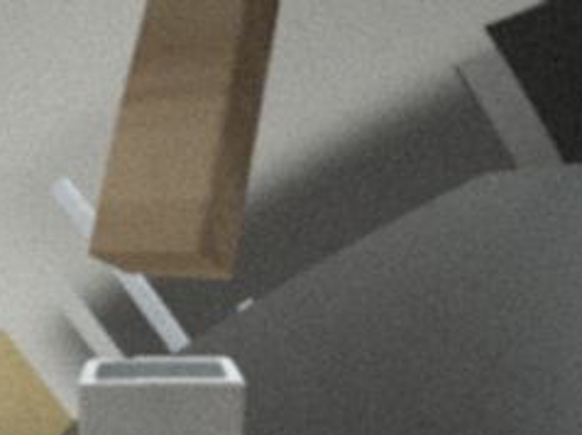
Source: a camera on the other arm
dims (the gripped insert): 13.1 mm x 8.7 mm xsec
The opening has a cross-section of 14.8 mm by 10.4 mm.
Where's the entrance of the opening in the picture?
[160, 368]

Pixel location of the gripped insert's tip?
[159, 264]

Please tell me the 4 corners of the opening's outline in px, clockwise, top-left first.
[98, 361], [219, 360], [230, 379], [91, 380]

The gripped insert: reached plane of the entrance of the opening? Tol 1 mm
no

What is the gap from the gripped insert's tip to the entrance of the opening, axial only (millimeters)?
12.3 mm

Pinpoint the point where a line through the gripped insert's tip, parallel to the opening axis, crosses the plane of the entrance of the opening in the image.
[160, 377]

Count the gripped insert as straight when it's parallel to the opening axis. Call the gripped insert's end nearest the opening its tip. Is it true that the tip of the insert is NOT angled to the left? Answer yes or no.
no

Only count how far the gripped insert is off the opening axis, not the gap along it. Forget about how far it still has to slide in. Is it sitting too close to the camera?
Yes

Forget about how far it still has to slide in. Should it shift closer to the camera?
No

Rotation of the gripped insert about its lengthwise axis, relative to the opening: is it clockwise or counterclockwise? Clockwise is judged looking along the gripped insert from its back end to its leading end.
clockwise

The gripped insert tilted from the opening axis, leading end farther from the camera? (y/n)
no

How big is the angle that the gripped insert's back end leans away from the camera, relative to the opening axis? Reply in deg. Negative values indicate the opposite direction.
+18

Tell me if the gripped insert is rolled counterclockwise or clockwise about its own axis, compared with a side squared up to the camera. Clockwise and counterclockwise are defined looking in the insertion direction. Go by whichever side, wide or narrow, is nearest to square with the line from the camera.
clockwise
